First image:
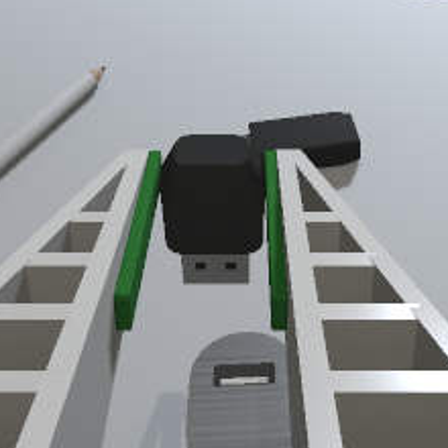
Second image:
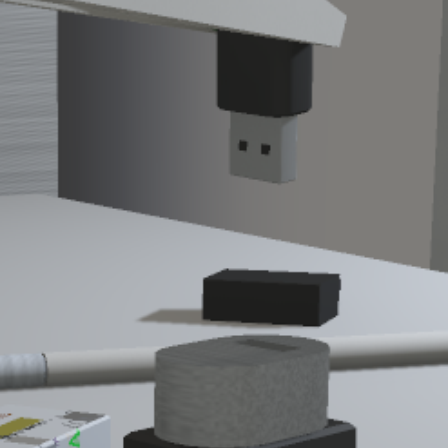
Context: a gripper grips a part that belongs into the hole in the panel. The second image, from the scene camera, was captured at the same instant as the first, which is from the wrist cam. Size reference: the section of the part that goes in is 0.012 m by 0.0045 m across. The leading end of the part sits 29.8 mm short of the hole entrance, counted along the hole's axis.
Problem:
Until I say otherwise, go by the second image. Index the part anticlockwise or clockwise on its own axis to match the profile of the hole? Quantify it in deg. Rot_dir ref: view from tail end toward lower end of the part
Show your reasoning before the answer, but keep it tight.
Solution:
Across its lower end, its midline runs from (237, 172) to (288, 182)
Matched to the hole, that would run from (237, 172) to (288, 182)
So it's rolled about 0°
Final answer: 0 degrees
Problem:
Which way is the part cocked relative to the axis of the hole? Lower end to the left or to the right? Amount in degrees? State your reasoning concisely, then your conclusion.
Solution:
Lower end at (262, 177)
20 mm back along its center line: (264, 63)
If it were straight, that would be at (265, 61)
The difference has a component of 1.1 px to the left
At about 5.84 px/mm, that's 1.1 / 5.84 = 0.2 mm
Its tail end leans asin(0.2 / 20) = 1° that way, so its lower end points to the right
Final answer: right, 1 degree
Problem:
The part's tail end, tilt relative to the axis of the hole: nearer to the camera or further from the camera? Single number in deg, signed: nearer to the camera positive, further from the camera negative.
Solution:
+8
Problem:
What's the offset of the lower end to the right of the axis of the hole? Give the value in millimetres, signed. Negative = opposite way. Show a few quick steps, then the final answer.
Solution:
Lower end at (262, 177), hole at (266, 345)
Gap along the axis ≈ 29.8 mm
Pushed straight in, it lands at (258, 343)
Its miss has a component of 8.1 px to the left
Scale that way ≈ 5.59 px/mm
Offset = 8.1 / 5.59 = 1.4 mm
Final answer: -1.4
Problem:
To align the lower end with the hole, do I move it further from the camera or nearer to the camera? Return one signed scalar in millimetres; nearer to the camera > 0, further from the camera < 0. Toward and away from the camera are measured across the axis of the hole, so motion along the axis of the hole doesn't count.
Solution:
+2.1
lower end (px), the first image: (216, 274)
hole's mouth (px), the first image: (244, 374)
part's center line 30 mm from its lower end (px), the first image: (211, 162)
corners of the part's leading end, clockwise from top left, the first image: (184, 264), (249, 264), (249, 284), (183, 284)
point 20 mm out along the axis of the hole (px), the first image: (235, 311)
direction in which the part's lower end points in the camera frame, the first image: [0.00, 0.72, 0.69]
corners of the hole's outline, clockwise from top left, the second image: (230, 342), (250, 338), (303, 348), (283, 351)
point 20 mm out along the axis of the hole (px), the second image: (269, 234)
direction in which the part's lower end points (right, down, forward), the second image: [0.05, 0.92, 0.38]
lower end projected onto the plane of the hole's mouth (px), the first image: (232, 372)
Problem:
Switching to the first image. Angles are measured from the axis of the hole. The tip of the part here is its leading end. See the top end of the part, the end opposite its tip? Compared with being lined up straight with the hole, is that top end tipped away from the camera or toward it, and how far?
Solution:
Toward the camera, 7 degrees.
